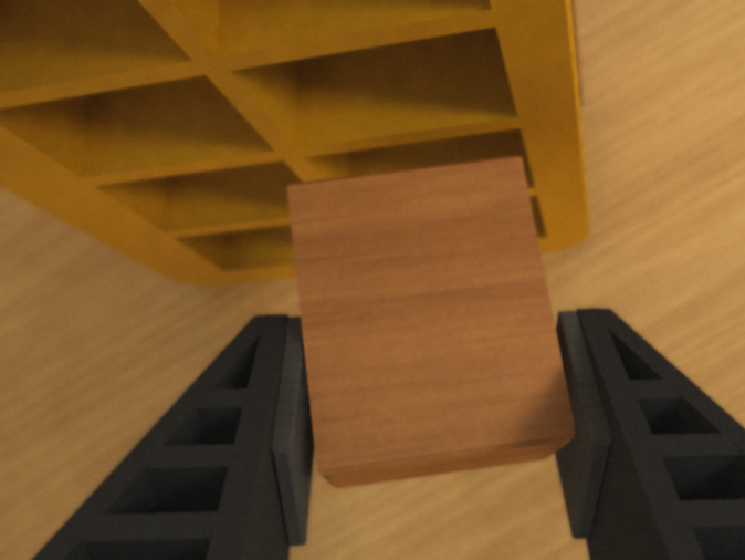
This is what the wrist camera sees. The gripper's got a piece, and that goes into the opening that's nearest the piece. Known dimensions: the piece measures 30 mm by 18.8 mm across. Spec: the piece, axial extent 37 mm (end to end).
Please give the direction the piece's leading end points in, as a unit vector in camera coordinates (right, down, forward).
[-0.14, -0.95, 0.28]

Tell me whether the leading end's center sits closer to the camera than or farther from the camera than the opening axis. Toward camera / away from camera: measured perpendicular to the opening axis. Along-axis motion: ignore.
Farther

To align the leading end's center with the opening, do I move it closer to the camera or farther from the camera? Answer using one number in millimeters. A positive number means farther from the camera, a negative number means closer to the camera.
-8.1

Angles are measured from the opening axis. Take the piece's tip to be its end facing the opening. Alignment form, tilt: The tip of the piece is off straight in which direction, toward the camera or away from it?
The tip is off straight by 2° away from the camera.

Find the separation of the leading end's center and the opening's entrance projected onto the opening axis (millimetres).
11.2 mm

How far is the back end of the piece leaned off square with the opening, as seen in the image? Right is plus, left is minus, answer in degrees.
7°

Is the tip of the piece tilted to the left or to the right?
The tip is tilted to the left.

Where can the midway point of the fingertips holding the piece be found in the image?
(431, 362)

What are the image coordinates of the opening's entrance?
(382, 95)

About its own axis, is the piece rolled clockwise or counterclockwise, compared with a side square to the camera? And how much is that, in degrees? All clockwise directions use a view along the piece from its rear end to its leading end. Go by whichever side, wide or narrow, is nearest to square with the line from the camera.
Clockwise, 4 deg

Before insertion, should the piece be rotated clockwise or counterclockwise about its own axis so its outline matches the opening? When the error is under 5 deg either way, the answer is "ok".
Counterclockwise

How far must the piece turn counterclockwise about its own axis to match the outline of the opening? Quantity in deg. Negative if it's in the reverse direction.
+14

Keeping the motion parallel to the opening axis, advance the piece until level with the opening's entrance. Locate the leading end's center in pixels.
(402, 124)

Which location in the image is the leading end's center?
(404, 199)

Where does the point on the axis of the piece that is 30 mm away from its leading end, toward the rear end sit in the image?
(436, 412)

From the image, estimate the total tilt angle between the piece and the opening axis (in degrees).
7 deg
